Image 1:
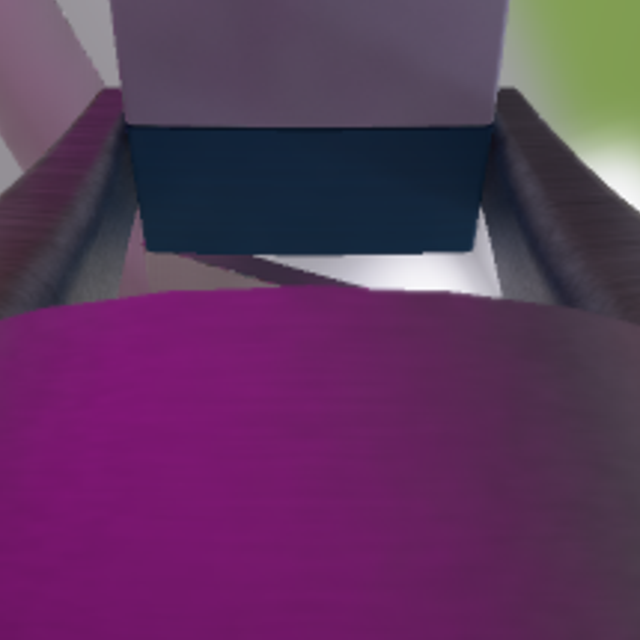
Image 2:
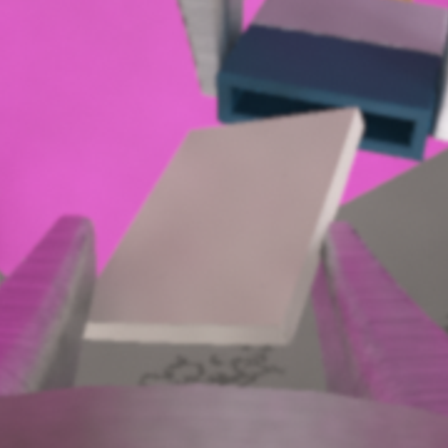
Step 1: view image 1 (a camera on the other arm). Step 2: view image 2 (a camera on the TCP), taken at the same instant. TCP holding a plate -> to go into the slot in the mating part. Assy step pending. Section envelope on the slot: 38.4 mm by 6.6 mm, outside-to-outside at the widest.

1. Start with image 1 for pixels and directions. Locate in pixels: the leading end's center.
(257,267)

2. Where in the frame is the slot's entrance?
(309,224)

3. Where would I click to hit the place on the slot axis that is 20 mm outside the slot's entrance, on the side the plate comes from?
(309,312)

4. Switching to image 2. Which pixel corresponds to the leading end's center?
(273,127)

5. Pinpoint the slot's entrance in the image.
(319,118)

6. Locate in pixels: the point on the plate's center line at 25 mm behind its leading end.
(234,209)

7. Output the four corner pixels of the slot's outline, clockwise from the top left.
(230,88), (413,122), (409,148), (230,114)

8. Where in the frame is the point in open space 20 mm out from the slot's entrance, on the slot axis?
(294,178)

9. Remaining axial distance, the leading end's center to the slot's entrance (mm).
7.9 mm

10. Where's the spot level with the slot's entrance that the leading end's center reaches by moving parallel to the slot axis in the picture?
(283,106)

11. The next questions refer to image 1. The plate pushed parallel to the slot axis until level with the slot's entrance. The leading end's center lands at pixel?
(255,230)

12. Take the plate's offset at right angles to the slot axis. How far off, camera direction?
1.0 mm too close to the camera.

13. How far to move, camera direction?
1.0 mm away from the camera.

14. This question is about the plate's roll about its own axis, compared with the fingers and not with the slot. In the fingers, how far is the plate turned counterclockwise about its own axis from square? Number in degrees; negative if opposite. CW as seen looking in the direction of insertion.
23

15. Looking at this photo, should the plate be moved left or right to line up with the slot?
It should be moved right.

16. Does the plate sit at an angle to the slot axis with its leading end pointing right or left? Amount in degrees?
0°

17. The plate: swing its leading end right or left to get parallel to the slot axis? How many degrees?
0°

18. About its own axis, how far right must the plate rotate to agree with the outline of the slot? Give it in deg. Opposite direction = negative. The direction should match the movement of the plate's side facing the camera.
21

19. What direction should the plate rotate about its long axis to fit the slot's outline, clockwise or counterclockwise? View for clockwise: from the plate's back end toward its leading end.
Clockwise
